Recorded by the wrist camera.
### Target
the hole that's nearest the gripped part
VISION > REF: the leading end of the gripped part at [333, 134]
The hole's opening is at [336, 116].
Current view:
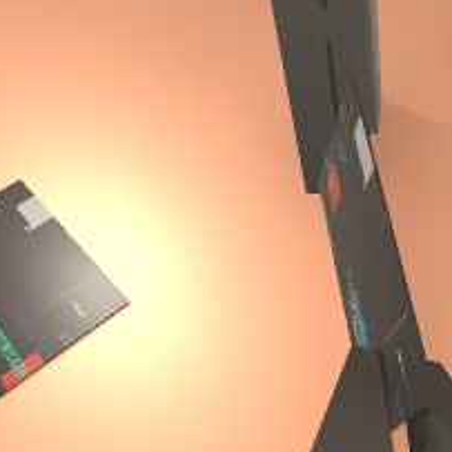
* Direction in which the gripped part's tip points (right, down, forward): [-0.19, -0.85, 0.49]
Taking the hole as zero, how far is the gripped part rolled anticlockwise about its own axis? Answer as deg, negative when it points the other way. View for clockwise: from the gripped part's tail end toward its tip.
-15
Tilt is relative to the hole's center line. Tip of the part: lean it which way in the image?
Right
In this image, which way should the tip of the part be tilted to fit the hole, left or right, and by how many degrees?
Right, 18 degrees
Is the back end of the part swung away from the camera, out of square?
Yes
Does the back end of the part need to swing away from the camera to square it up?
No
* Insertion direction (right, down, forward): [0.10, -0.74, 0.67]
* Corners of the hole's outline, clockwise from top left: [326, 45], [330, 45], [345, 175], [341, 175]
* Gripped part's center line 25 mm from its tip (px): [349, 205]
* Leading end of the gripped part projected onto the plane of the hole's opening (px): [336, 116]
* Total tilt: 21°
